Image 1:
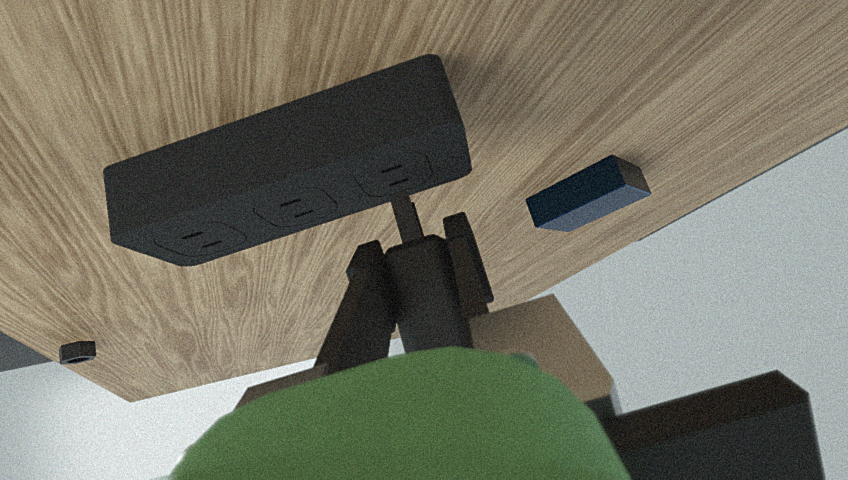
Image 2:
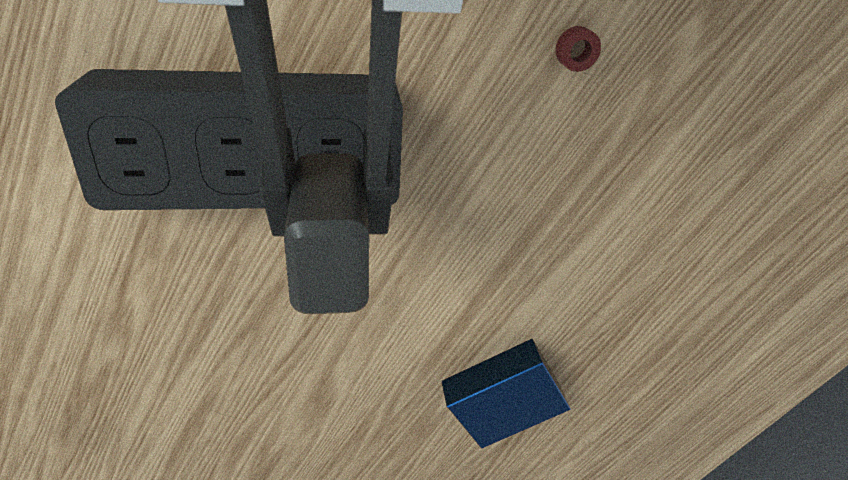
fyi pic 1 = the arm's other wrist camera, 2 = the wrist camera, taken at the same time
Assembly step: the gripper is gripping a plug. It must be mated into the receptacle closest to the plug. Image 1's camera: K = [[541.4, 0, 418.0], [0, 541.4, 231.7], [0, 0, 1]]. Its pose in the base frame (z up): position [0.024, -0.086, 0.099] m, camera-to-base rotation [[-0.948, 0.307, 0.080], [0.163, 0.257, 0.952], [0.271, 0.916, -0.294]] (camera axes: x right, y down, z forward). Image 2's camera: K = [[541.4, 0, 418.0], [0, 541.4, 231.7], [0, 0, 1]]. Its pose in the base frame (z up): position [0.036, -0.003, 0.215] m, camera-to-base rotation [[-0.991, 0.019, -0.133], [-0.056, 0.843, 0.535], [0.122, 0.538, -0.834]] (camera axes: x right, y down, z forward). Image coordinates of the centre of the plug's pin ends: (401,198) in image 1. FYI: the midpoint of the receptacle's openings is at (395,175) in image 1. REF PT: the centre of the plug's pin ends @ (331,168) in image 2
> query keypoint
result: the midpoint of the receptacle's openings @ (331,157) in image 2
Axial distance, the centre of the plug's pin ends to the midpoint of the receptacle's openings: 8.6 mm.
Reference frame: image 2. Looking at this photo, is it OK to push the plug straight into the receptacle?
Yes. It's lined up and straight, so guide it straight in.

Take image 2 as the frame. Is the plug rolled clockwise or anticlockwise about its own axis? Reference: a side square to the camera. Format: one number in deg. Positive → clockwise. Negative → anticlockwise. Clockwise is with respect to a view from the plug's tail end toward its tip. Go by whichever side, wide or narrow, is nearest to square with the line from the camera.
-3
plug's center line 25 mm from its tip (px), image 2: (330,201)
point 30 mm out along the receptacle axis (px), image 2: (330,195)
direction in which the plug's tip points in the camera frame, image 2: [-0.12, -0.54, 0.83]
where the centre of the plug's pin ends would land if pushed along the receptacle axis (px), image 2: (331,158)
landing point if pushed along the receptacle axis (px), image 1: (395,176)
